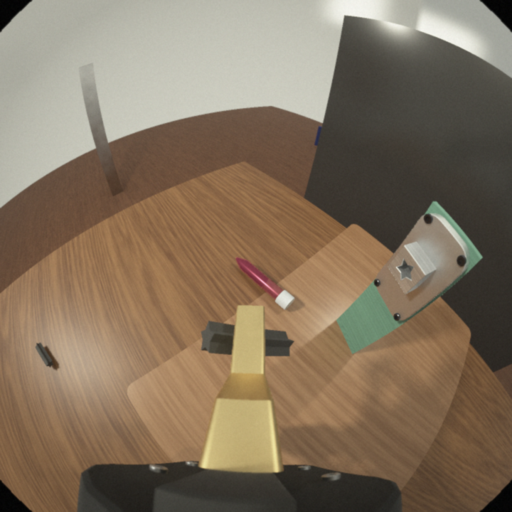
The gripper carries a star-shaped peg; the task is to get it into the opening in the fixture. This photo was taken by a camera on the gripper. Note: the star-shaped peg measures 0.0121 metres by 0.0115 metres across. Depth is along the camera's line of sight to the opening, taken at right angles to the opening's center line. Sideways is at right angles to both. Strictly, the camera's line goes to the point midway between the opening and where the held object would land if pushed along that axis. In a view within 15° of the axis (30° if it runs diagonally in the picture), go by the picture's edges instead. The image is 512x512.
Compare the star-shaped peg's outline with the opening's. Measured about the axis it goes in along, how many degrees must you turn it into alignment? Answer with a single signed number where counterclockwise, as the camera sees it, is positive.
-13 degrees
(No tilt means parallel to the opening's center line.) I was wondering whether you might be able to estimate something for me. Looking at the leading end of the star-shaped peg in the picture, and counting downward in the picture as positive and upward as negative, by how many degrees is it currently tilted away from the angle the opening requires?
+17°
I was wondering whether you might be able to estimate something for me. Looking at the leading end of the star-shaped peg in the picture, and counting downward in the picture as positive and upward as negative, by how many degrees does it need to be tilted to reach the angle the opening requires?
-17°
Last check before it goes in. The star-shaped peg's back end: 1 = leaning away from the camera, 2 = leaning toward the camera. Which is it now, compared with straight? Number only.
2
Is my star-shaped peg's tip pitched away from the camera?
Yes.
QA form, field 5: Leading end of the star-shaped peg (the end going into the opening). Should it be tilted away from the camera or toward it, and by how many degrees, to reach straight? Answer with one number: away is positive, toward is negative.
-30°
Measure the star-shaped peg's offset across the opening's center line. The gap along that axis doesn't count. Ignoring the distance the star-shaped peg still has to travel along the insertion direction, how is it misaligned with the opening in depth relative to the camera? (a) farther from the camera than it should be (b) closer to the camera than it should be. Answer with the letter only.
a
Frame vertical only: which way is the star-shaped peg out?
Toward the bottom
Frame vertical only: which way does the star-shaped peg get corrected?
Toward the top
